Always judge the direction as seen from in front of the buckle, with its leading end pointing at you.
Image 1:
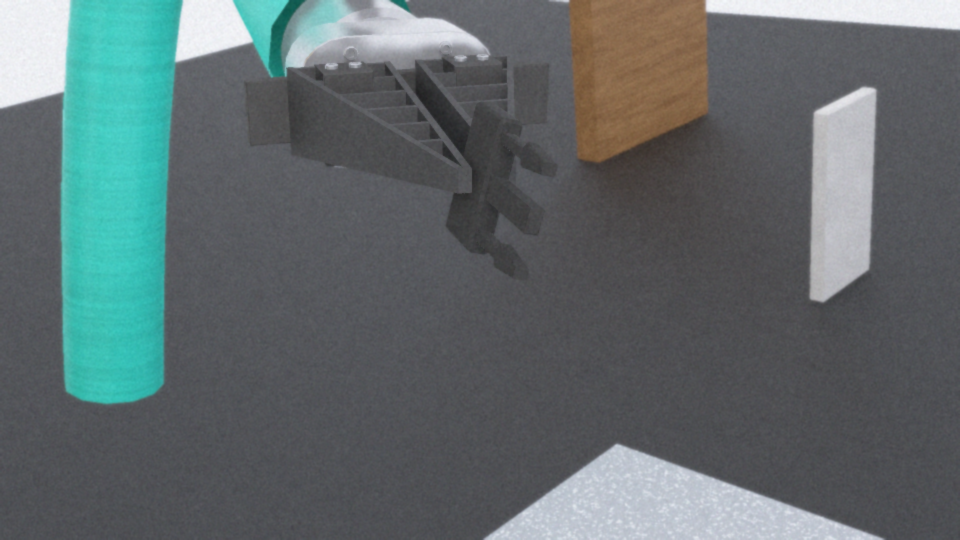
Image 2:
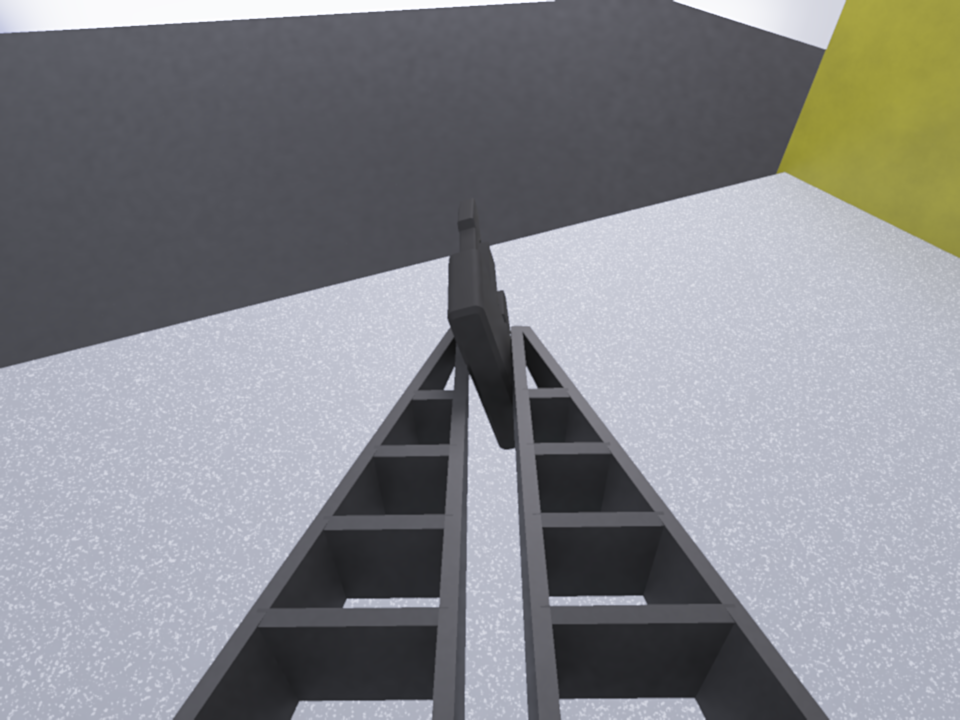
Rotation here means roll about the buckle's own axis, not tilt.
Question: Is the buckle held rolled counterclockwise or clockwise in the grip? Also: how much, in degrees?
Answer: 15 deg clockwise

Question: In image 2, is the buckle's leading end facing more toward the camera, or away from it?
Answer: away
